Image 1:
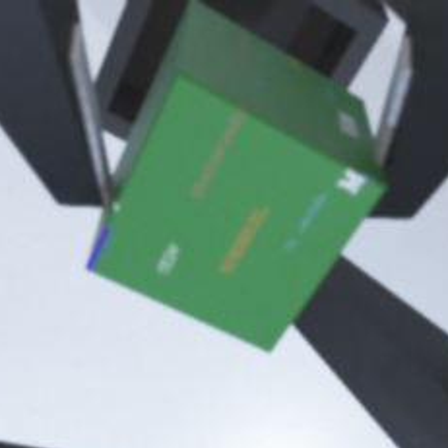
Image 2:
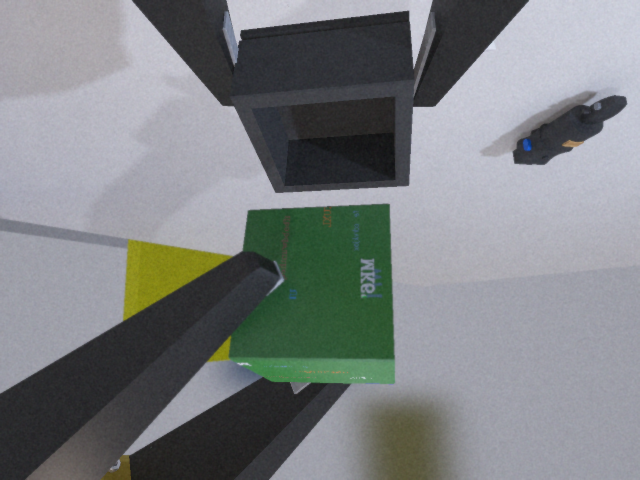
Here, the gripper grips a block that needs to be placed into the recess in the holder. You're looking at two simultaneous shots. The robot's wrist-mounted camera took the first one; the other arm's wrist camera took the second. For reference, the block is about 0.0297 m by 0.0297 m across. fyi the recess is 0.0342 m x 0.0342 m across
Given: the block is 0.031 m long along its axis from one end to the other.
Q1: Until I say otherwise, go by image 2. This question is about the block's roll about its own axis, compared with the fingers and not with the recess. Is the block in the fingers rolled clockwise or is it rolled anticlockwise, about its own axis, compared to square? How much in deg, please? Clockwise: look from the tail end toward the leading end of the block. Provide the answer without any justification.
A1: clockwise, 26 degrees
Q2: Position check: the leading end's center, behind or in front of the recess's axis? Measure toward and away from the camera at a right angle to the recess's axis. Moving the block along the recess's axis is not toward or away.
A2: in front
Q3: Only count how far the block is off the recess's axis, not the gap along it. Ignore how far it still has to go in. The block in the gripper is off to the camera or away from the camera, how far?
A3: To the camera, 2 mm.
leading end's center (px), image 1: (233, 137)
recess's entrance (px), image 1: (227, 72)
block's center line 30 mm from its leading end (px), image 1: (229, 226)
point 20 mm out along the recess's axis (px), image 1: (225, 113)
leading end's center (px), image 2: (327, 237)
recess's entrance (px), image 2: (331, 148)
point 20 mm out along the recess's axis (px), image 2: (329, 213)
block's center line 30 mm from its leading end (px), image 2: (322, 367)
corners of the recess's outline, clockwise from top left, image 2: (251, 108), (395, 96), (395, 180), (284, 186)
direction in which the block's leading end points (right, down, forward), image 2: [0.04, -0.90, 0.43]
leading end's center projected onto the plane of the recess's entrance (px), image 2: (330, 144)
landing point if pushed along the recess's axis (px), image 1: (236, 77)
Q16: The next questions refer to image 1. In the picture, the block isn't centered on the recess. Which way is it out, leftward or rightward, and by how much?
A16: Rightward, 2 mm
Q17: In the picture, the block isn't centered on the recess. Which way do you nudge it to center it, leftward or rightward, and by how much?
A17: Leftward, 2 mm
